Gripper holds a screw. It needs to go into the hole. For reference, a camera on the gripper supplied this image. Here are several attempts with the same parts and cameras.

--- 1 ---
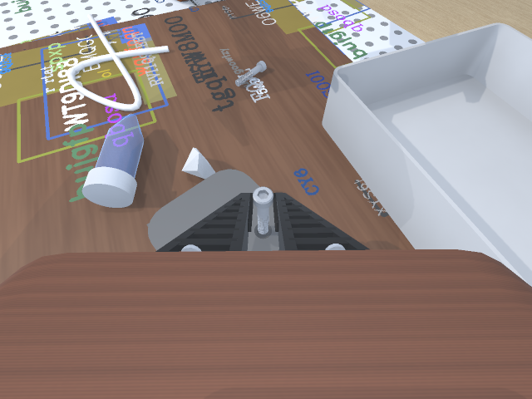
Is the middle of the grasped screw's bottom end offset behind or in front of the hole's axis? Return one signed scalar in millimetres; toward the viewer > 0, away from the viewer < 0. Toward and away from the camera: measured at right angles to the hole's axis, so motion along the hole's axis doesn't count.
0.0
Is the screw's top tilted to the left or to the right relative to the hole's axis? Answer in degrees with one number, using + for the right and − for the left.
0
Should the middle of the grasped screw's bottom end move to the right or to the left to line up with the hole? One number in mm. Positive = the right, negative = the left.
0.0
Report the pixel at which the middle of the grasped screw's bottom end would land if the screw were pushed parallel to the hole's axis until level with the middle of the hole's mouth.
[263, 230]

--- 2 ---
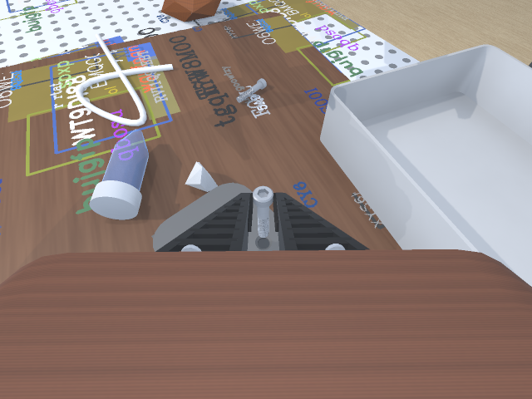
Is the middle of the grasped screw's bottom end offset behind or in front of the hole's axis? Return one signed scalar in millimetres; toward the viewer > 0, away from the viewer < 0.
-0.4
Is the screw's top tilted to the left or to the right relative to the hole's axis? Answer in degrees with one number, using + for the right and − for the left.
0
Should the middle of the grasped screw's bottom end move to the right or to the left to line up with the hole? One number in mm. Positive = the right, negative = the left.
0.2
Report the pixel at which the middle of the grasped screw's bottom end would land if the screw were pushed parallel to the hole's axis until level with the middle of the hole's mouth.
[263, 241]

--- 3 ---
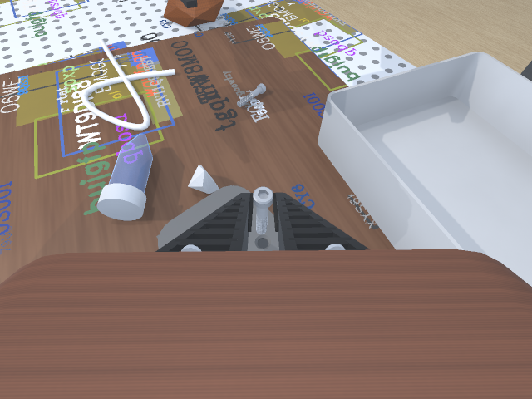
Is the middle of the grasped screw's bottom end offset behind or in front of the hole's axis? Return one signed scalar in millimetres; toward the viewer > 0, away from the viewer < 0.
1.3
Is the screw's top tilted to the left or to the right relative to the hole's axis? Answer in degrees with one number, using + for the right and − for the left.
2
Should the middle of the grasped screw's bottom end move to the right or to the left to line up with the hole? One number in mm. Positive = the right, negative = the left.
0.9
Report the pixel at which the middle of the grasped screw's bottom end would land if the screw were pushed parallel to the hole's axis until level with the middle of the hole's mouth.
[261, 244]
